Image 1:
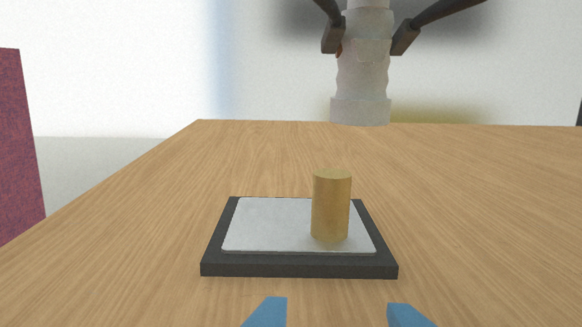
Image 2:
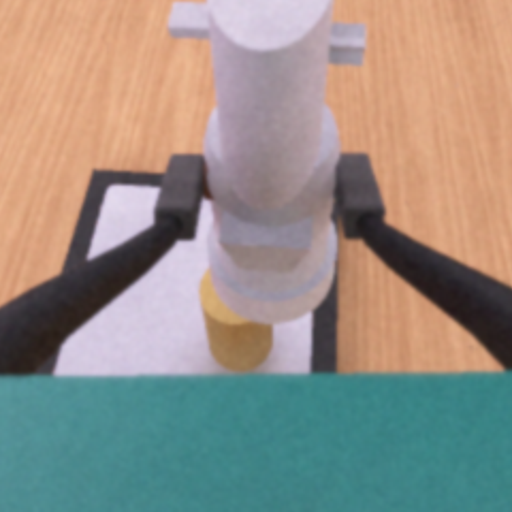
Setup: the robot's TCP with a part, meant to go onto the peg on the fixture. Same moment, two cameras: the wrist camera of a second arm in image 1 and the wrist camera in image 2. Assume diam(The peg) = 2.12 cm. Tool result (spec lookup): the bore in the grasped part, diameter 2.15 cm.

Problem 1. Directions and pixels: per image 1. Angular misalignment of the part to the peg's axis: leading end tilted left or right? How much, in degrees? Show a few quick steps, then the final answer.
Leading end at (358, 122)
50 mm back along its center line: (366, 15)
If it were straight, that would be at (366, 15)
The difference has a component of 0.0 px right
At about 2.18 px/mm, that's 0.0 / 2.18 = 0.0 mm
Its top leans asin(0.0 / 50) = 0° that way
So: 0 degrees
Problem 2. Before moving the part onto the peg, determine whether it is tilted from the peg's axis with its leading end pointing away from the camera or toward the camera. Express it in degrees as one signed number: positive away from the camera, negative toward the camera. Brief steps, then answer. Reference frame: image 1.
If it were straight, the part would be seen about 82° from end-on
It's seen about 82° from end-on
Its top leans 82 - 82 = 0°
So: 0
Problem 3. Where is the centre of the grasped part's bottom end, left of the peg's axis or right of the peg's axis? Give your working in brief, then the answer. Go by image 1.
Leading end at (358, 122), peg at (332, 173)
Gap along the axis ≈ 29.3 mm
Pushed straight on, it lands at (354, 177)
Its miss has a component of 22.6 px right
Scale that way ≈ 1.9 px/mm
Offset = 22.6 / 1.9 = 11.9 mm
So: right
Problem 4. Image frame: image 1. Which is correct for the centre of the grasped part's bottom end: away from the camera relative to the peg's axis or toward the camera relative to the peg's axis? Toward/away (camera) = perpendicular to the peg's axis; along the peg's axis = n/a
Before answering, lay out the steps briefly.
Image 1: leading end at (358, 122), peg at (332, 173)
Image 2: leading end at (271, 265), peg at (236, 288)
Let g be the gap along the axis, d the offset away from image 1's camera, and s the offset to the right in image 1
s ≈ 11.9 mm
In image 1 it looks 26.4 mm out along the axis: 0.96 g + 0.28 d - 0.01 s = 26.4
In image 2 it looks 4.4 mm out along the axis: 0.45 g + 0.84 d - 0.32 s = 4.4
Solving: g = 29.4 mm, d = -6.0 mm
So: toward
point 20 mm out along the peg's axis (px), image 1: (334, 136)
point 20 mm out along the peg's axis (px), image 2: (233, 253)
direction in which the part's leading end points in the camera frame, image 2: [-0.01, 0.65, 0.76]
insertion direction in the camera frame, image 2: [-0.01, 0.65, 0.76]
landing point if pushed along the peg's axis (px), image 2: (271, 317)
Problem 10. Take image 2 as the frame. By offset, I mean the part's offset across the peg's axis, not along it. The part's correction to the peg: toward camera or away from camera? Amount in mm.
Away from camera, 9.1 mm.
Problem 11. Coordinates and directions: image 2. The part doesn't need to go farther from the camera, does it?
Yes, it does.
